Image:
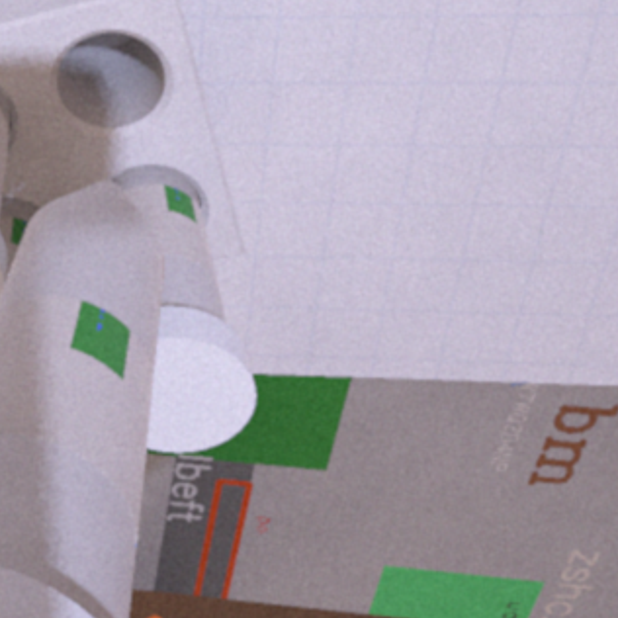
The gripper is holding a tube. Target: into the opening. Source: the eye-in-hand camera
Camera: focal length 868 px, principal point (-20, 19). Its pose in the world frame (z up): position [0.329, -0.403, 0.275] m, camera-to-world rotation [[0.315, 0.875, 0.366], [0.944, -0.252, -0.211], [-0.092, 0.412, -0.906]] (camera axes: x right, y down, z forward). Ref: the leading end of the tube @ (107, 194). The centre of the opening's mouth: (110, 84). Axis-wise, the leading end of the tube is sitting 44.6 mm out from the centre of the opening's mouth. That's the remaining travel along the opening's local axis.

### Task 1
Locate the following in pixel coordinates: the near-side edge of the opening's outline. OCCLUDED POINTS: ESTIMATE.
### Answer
(107, 36)

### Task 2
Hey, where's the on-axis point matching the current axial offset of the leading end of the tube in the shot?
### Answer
(119, 179)

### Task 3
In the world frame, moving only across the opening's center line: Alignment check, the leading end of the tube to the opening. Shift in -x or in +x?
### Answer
-x

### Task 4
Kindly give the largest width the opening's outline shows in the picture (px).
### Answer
110

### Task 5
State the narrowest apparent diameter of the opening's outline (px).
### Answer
95

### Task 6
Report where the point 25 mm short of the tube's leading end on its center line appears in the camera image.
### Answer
(92, 255)

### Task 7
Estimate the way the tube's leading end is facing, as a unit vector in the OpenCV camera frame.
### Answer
[0.25, -0.30, 0.92]

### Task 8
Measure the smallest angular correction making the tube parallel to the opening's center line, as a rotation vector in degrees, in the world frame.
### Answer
[-7, 9, 0]

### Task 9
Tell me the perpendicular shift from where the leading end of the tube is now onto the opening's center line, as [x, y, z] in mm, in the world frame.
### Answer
[-3.2, 3.7, 0.0]

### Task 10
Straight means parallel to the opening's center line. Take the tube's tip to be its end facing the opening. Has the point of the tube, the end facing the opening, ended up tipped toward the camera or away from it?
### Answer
Away from it

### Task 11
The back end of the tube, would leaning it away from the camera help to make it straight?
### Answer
Yes

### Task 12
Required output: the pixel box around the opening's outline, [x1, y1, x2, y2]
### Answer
[56, 36, 165, 131]

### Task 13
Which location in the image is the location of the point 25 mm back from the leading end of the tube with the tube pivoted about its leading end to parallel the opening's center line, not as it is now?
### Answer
(112, 268)

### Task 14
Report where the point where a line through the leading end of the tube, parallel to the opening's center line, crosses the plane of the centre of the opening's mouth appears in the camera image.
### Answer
(100, 98)

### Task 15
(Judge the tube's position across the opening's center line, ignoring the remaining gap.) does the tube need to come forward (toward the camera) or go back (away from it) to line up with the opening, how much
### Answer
forward, 4 mm
